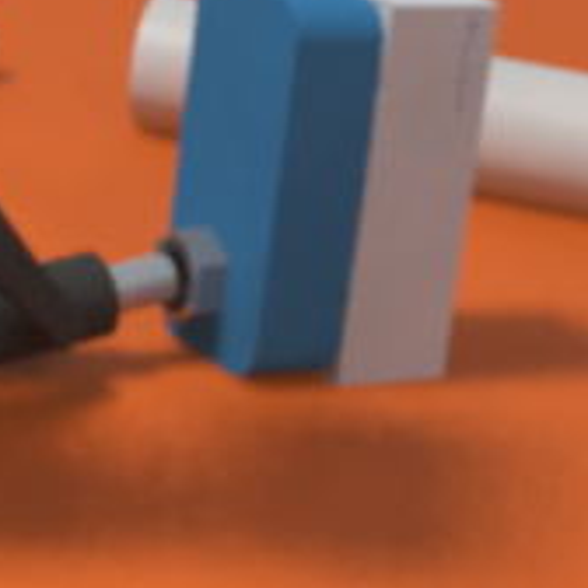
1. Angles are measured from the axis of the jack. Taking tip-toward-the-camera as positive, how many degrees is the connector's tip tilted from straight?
3 degrees
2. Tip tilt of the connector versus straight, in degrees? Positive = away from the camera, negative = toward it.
-3°
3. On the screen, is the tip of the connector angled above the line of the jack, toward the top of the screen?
Yes
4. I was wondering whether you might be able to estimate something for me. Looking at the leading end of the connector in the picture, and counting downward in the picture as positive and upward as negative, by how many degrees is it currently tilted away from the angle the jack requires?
-10°
